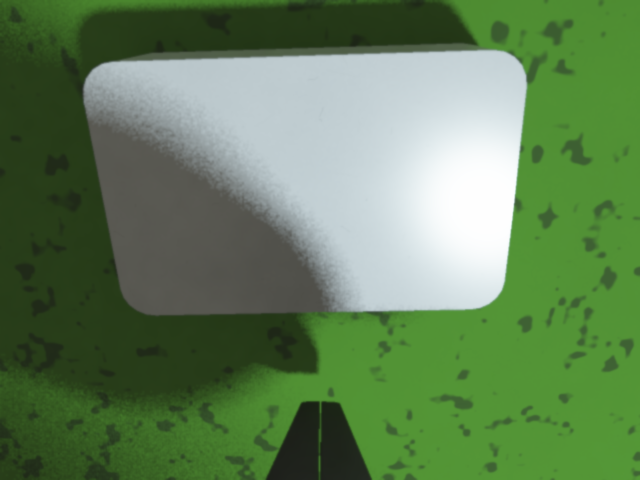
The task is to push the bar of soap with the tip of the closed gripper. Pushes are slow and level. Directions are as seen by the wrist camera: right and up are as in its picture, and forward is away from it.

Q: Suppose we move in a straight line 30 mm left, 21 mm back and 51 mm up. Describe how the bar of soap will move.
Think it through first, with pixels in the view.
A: The push goes from (320, 410) to (195, 229).
In the view, it goes mostly up.
The center of mass is at (309, 179). Projected to the push's height, it's at (308, 183).
The push's line passes left of the center of mass.
Pushing up, left of the center of mass, turns it clockwise.
Answer: It slides, and turns clockwise by about 25° (seen from above).

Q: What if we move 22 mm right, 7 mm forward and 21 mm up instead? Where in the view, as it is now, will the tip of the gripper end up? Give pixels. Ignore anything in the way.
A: (396, 332)
